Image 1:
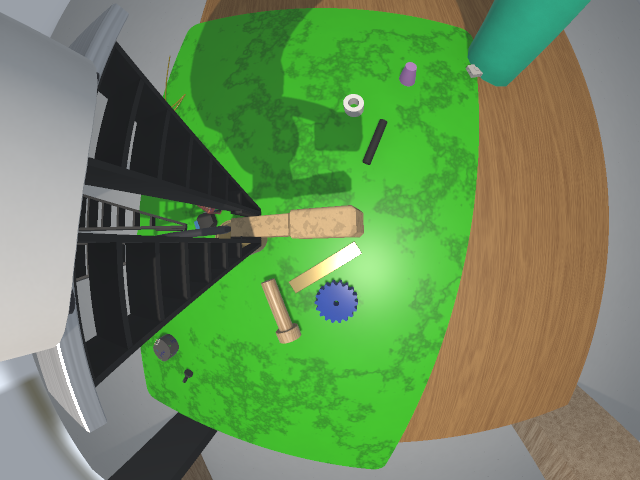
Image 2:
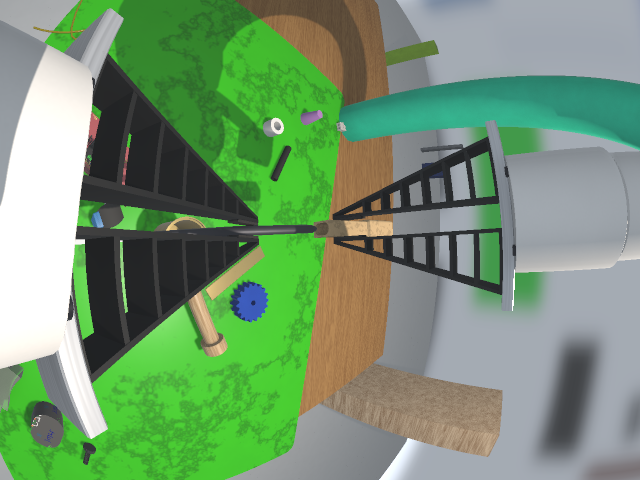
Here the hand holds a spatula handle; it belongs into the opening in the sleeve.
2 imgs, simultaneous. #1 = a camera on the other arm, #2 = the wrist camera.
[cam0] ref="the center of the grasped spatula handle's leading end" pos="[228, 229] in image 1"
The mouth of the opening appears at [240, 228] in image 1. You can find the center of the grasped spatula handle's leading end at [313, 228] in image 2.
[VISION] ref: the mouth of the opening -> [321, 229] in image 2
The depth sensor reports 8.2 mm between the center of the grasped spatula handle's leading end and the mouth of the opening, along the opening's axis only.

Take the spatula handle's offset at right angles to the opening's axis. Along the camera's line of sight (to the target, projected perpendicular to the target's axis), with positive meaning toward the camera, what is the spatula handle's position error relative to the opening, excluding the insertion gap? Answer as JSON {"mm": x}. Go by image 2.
{"mm": 1.8}
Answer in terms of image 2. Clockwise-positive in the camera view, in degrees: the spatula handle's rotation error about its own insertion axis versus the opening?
8°
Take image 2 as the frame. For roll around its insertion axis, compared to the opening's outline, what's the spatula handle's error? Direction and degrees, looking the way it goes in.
Clockwise 8°
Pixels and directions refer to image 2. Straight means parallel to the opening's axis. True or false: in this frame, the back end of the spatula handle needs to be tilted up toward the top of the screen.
True
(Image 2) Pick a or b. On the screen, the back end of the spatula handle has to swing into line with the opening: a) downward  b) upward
b
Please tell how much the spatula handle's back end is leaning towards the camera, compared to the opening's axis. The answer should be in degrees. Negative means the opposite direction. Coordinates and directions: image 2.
+1
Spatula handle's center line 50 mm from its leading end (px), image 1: [176, 235]
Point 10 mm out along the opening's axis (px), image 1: [227, 229]
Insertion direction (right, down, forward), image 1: [0.92, -0.03, -0.38]
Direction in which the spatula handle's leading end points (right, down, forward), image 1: [0.93, -0.06, -0.36]
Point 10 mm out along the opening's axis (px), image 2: [309, 228]
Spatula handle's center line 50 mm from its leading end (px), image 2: [239, 231]
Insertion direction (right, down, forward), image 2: [0.79, -0.01, 0.61]
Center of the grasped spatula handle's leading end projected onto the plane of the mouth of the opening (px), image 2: [323, 228]
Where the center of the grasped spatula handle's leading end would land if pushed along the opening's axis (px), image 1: [238, 228]
